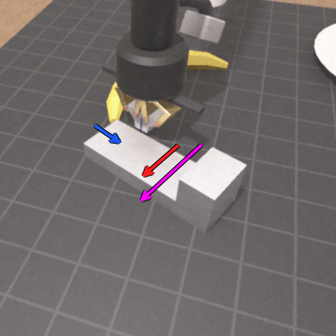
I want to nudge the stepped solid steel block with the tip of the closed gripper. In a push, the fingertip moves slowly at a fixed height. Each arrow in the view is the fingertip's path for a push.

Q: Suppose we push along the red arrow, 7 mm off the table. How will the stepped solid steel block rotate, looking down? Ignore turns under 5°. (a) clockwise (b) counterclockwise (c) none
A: b
